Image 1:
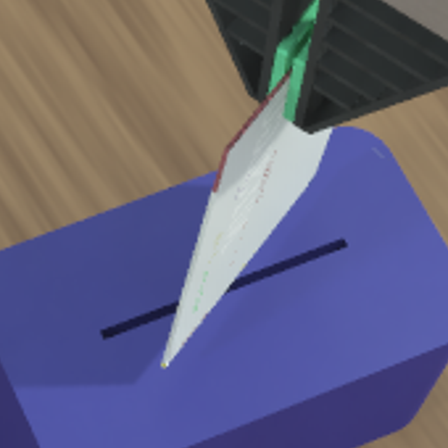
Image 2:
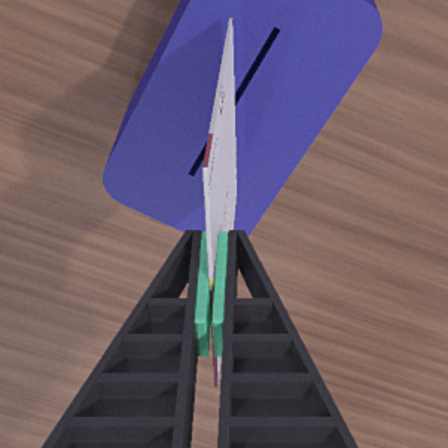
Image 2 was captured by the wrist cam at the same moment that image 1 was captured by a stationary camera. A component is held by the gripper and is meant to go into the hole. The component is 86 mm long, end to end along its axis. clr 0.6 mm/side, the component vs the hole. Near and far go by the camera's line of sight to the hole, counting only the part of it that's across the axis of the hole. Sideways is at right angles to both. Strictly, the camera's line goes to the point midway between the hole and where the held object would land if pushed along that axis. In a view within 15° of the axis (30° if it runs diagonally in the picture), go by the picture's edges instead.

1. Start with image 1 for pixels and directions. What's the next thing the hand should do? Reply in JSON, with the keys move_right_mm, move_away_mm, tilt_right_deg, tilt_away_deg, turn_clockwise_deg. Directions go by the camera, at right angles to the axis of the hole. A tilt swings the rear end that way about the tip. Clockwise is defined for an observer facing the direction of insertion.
{"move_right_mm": -1.4, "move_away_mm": -1.5, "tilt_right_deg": 0, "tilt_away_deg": -1, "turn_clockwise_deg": 30}
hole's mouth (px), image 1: (225, 288)
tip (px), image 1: (239, 269)
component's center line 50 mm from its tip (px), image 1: (281, 146)
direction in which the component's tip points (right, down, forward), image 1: [-0.02, 0.51, 0.86]
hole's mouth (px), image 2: (231, 106)
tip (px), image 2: (233, 110)
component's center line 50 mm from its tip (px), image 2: (222, 196)
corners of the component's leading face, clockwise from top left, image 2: (229, 23), (232, 23), (236, 186), (233, 186)
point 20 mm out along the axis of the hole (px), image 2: (228, 136)
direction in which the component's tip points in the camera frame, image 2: [0.02, -0.56, 0.83]
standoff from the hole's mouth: 6.8 mm
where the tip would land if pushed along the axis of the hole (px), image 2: (234, 100)
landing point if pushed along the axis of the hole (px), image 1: (234, 284)

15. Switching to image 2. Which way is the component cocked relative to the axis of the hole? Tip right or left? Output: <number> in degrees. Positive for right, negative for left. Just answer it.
1

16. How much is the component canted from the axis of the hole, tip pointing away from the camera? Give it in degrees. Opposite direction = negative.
1
